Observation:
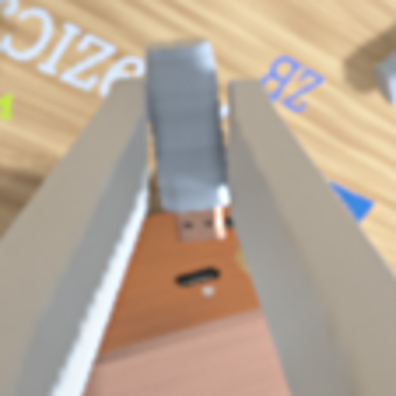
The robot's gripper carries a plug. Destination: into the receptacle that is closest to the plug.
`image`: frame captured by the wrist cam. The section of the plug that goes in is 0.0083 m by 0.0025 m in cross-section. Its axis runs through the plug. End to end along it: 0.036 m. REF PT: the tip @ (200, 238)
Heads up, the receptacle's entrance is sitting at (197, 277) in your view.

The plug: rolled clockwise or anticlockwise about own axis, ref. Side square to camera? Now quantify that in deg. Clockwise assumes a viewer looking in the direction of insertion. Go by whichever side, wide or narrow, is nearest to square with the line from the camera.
Hard to tell from this view: somewhere between 20° clockwise and 8° anticlockwise. I'd look again from closer, or from another side.
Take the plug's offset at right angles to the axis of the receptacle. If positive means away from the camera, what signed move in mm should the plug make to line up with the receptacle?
+2.6 mm
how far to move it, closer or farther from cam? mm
farther, 2.6 mm
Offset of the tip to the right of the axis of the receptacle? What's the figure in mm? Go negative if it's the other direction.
-0.4
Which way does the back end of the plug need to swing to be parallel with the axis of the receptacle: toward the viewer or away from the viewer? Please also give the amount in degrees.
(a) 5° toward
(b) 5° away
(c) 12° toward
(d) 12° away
c
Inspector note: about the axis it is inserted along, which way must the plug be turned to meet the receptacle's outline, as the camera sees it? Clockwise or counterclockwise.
counterclockwise
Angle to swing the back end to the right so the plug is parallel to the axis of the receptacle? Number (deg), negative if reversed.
12
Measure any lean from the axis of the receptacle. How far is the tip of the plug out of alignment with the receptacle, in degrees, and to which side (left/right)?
12 degrees, right
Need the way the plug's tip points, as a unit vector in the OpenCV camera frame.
[0.12, 0.93, 0.35]
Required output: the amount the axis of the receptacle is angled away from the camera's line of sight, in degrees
49
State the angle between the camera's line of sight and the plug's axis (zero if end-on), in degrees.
64
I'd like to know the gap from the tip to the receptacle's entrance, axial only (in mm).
11.4
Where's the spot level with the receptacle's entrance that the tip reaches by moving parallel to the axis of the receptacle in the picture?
(195, 286)
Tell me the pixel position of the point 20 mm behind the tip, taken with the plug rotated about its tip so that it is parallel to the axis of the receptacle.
(211, 144)
